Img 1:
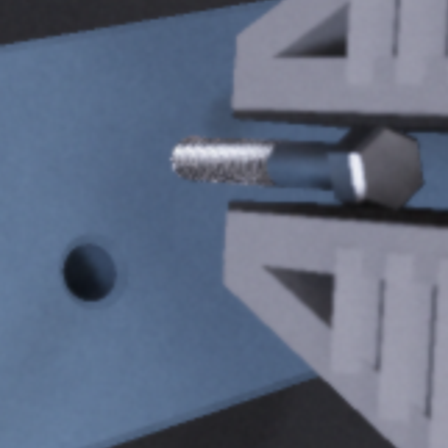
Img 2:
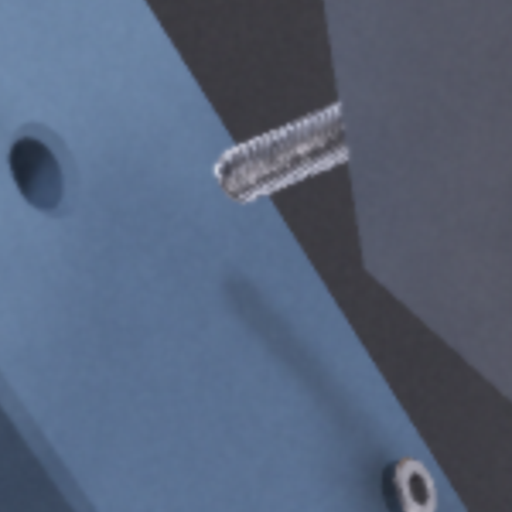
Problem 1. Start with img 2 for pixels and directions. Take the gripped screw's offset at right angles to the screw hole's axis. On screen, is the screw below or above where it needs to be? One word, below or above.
below
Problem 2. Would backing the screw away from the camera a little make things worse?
Yes
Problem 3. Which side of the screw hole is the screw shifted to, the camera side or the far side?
The far side, 7 mm.
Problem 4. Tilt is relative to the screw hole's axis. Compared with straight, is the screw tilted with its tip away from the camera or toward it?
It's tilted with its tip away from the camera.
